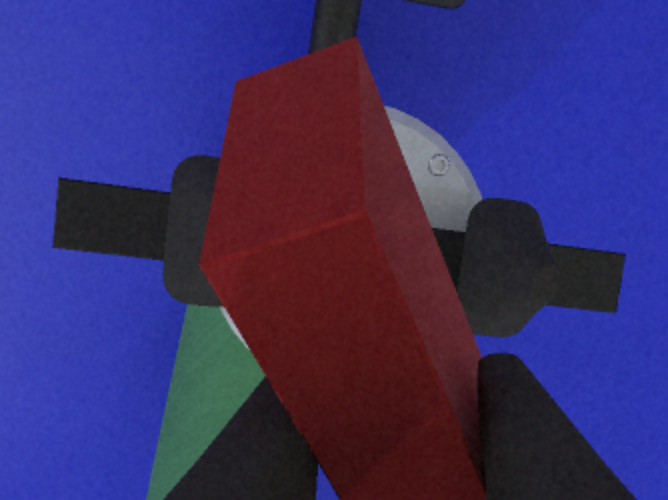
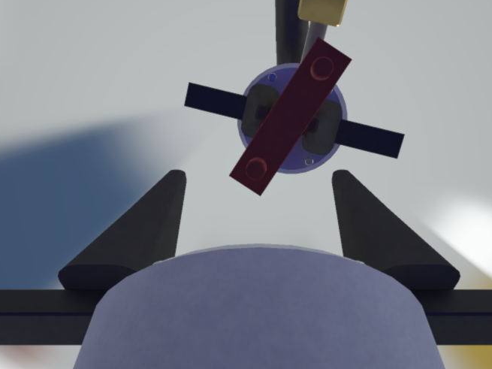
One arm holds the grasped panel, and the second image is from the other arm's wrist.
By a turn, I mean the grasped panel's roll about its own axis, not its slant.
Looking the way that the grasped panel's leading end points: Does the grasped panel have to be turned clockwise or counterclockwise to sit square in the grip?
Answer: Clockwise
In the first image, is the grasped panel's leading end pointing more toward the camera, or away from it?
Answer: Away
